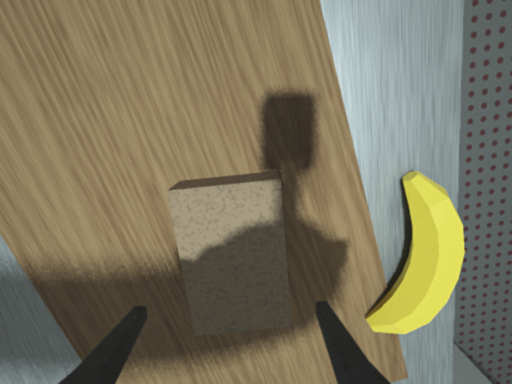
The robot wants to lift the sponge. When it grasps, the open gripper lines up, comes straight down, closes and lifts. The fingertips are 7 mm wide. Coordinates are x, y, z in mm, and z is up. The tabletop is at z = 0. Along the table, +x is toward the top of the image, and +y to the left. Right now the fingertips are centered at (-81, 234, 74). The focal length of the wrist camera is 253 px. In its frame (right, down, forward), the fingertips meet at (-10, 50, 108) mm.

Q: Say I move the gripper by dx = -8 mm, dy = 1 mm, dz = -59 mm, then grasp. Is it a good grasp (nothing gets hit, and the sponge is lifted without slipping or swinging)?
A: Yes

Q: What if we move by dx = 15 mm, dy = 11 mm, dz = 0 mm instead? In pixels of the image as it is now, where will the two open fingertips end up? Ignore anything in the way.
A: (116, 280) and (291, 275)

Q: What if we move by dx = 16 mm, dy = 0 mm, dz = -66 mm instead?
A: (184, 221) and (292, 218)

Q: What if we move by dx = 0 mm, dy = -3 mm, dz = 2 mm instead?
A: (152, 314) and (324, 310)

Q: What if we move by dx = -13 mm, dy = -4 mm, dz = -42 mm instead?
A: (184, 280) and (304, 277)
